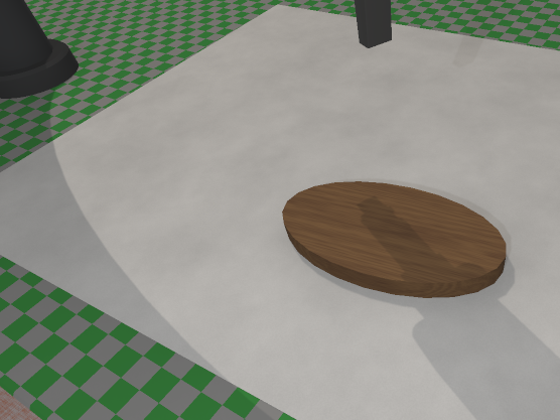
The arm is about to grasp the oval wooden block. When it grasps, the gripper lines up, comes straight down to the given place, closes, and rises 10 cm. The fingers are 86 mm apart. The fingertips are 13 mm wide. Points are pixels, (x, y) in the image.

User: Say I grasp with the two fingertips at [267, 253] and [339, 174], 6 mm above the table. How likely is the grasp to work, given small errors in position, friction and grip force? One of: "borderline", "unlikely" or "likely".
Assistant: borderline
